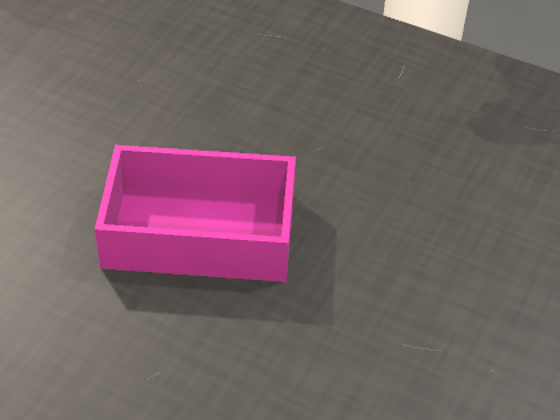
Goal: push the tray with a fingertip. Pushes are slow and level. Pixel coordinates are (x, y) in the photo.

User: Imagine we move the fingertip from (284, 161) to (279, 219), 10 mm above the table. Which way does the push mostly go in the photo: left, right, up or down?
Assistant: down

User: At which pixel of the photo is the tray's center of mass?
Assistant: (199, 217)

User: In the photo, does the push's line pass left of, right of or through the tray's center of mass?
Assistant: Right of it

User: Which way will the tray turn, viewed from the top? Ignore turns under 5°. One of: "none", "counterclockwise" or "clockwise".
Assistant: clockwise
